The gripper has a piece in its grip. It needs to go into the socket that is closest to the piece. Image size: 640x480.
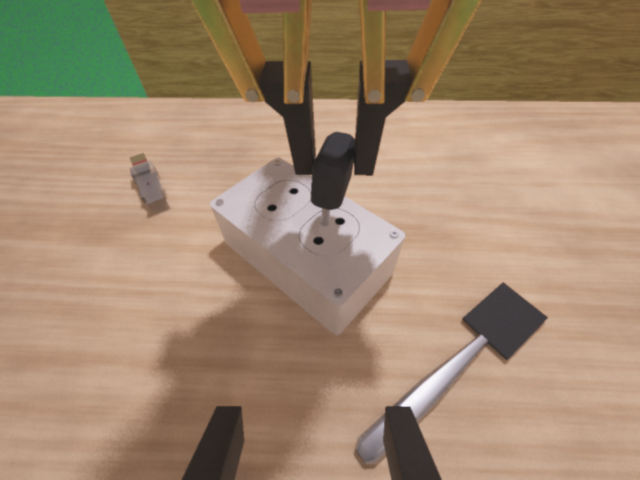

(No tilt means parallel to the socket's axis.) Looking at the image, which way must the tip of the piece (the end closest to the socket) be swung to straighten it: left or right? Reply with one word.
right
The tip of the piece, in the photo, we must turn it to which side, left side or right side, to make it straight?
right
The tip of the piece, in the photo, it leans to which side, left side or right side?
left
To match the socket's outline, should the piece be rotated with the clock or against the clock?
with
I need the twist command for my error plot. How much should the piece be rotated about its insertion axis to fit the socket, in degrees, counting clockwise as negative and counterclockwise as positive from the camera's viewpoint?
-27°
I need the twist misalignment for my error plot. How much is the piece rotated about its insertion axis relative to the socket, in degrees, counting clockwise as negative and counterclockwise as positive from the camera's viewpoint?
27°
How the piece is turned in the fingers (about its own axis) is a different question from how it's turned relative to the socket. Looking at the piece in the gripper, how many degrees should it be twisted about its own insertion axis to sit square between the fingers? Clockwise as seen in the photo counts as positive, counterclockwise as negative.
-12°
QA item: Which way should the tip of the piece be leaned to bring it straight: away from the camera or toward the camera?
The tip should be leaned 5° away from the camera.
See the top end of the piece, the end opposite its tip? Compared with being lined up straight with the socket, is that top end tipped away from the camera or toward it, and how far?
Away from the camera, 5 degrees.
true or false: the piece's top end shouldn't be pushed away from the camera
true
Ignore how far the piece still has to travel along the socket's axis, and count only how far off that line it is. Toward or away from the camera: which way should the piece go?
Toward the camera
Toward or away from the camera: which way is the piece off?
Away from the camera
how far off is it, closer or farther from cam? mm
farther, 2.0 mm
